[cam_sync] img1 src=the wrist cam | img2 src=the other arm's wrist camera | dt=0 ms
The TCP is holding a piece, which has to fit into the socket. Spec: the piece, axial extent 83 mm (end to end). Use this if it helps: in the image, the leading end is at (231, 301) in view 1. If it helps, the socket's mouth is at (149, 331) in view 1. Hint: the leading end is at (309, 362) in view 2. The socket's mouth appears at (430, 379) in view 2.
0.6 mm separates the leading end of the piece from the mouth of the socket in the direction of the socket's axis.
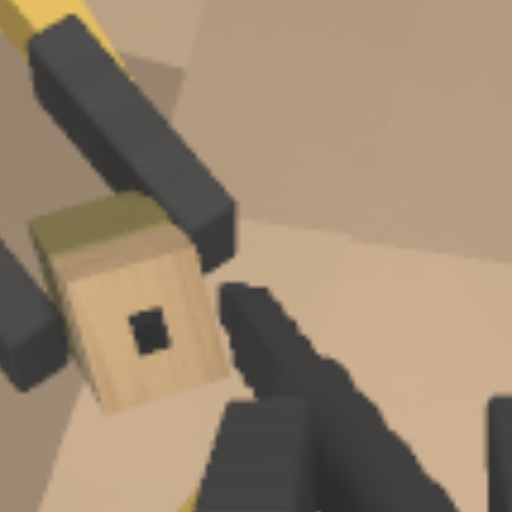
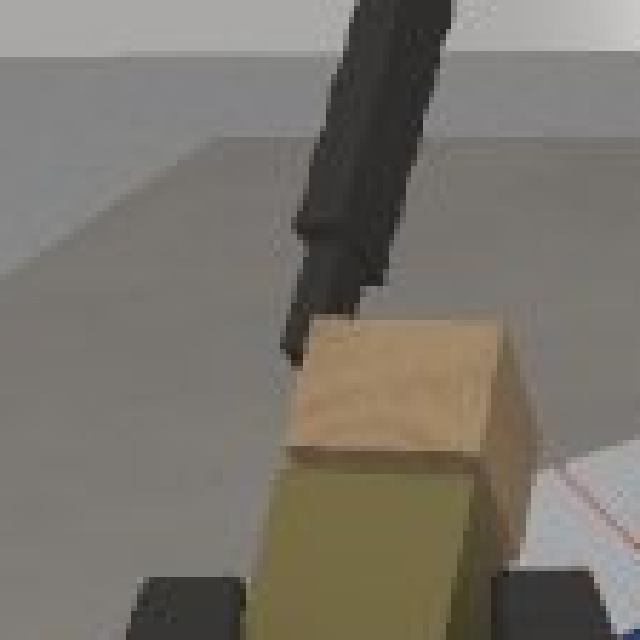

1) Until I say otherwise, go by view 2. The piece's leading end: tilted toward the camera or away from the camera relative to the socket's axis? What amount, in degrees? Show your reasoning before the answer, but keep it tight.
Leading end at (309, 362)
30 mm back along its center line: (399, 29)
If it were straight, that would be at (386, 29)
The difference has a component of 3.4 px toward the camera
At about 8.62 px/mm, that's 3.4 / 8.62 = 0.4 mm
Its rear end leans asin(0.4 / 30) = 1° that way, so its leading end points away from the camera
Final answer: away, 1°
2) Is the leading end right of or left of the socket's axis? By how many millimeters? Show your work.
Leading end at (309, 362), socket at (430, 379)
Gap along the axis ≈ 0.6 mm
Pushed straight in, it lands at (308, 369)
Its miss has a component of 121.5 px left
Scale that way ≈ 14.32 px/mm
Offset = 121.5 / 14.32 = 8.5 mm
Final answer: left, 8.5 mm
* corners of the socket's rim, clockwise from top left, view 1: (127, 316), (160, 306), (172, 347), (139, 357)
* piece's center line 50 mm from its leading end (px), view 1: (350, 465)
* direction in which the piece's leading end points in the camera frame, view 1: [-0.31, -0.33, 0.89]
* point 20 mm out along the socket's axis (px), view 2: (477, 149)
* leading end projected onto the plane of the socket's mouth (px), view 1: (230, 299)
